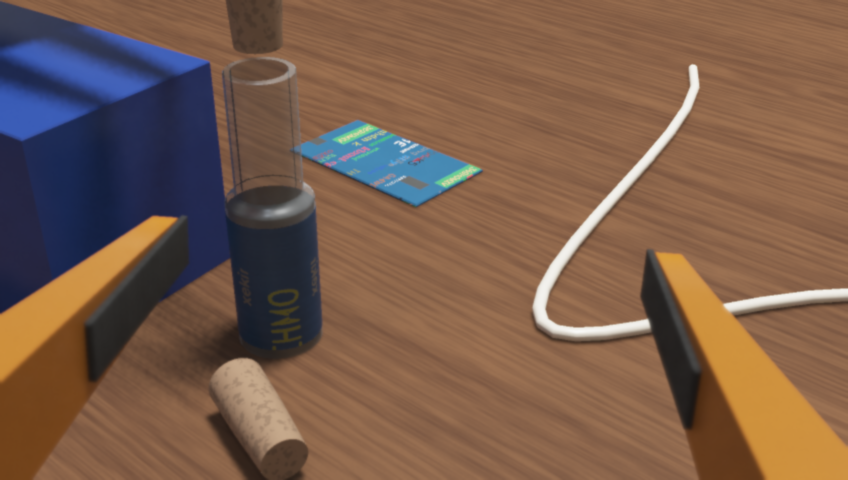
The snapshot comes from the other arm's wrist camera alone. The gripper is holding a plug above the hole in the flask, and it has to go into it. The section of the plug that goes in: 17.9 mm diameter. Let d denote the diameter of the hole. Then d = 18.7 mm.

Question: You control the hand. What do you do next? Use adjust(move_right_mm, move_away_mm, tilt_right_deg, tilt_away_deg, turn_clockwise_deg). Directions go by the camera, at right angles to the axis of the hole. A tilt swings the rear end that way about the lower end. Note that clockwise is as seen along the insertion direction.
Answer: adjust(-0.3, -0.1, 0, 0, 0)
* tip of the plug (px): (258, 45)
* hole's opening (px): (259, 69)
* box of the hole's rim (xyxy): [229, 59, 288, 80]
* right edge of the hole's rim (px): (288, 68)
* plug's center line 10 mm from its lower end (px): (255, 14)
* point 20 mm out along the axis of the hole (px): (253, 8)
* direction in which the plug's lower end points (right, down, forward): [-0.01, 0.85, 0.52]
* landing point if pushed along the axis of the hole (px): (260, 69)
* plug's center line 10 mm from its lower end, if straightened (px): (255, 14)
